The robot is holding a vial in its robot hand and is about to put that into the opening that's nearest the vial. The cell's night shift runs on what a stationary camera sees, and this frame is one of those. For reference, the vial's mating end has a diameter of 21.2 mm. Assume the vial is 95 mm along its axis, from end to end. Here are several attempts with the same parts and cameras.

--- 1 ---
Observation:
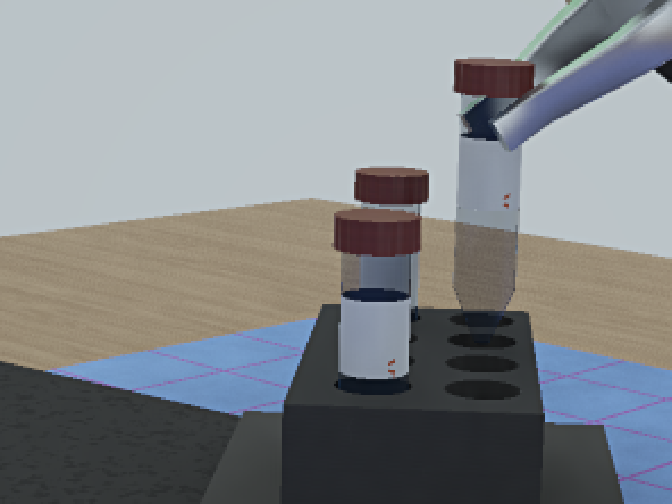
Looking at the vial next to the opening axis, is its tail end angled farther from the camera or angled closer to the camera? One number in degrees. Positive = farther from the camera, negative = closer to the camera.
-1.2
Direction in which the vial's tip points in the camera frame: [-0.04, 0.97, 0.24]

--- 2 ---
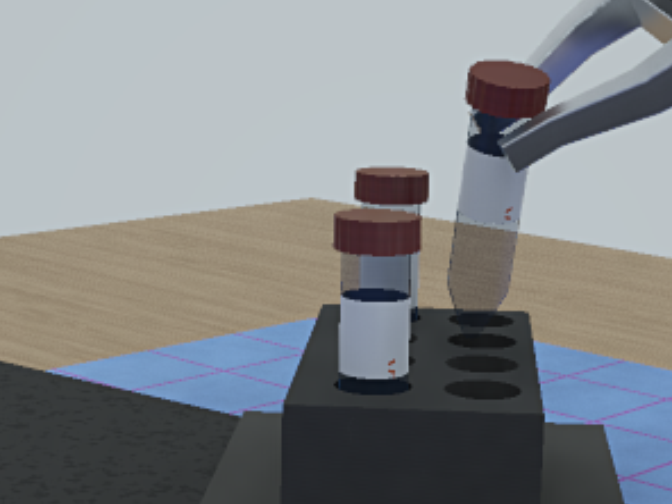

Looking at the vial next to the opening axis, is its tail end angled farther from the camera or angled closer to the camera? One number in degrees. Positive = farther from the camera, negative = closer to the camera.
-14.6
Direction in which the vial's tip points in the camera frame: [-0.12, 0.88, 0.46]
